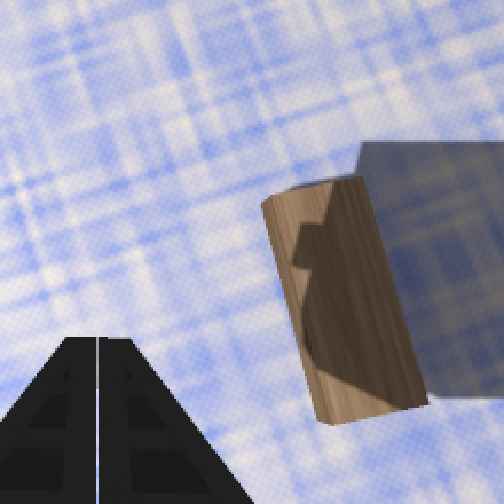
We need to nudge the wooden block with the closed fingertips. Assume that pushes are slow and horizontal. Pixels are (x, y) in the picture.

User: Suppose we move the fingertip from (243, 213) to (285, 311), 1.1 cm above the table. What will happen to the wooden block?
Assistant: It slides along with almost no turn.
